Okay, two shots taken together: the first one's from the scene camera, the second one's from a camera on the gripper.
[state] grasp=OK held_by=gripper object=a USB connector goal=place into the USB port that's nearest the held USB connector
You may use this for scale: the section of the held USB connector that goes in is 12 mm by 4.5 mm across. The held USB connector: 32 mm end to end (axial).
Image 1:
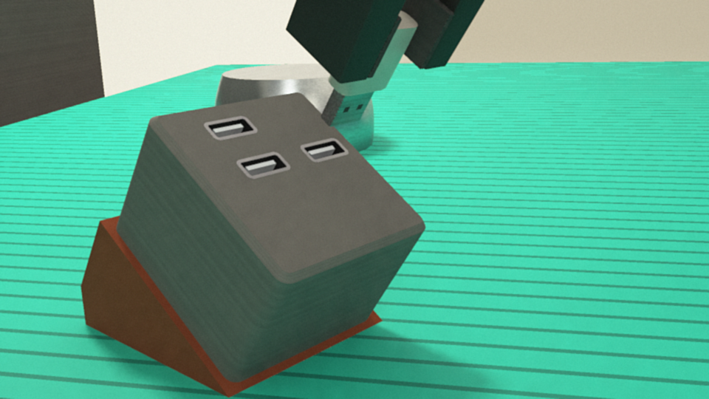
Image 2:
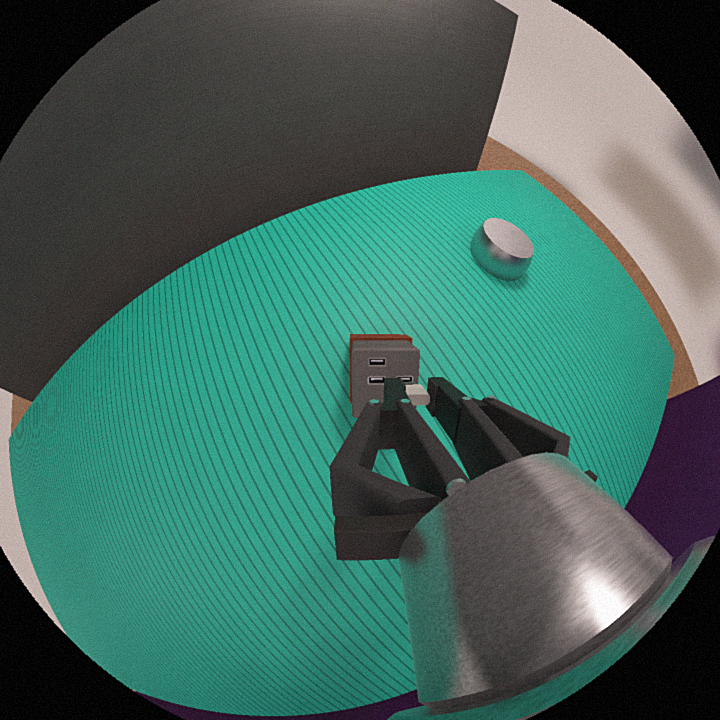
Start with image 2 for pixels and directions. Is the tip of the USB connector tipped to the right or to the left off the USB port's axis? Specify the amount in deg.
0 degrees
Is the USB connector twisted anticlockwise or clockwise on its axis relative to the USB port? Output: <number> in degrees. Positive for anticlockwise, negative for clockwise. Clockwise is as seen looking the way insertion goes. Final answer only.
0
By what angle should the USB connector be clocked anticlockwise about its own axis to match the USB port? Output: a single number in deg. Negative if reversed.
0
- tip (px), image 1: (339, 119)
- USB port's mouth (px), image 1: (324, 150)
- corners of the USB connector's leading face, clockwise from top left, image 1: (319, 117), (349, 110), (359, 121), (329, 127)
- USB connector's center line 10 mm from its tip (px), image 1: (354, 90)
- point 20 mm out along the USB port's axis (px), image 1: (352, 94)
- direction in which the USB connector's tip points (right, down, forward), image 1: [-0.39, 0.71, 0.59]
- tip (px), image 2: (407, 384)
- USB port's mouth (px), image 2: (404, 380)
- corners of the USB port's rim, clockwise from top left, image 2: (396, 377), (412, 376), (411, 382), (396, 383)
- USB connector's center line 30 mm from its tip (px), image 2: (415, 398)
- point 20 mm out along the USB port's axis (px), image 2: (409, 388)
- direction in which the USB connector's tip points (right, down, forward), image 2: [0.00, -0.20, 0.98]
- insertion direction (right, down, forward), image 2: [0.00, -0.20, 0.98]
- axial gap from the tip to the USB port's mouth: 11.4 mm
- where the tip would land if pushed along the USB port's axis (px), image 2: (404, 380)
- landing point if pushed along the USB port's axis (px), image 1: (324, 149)
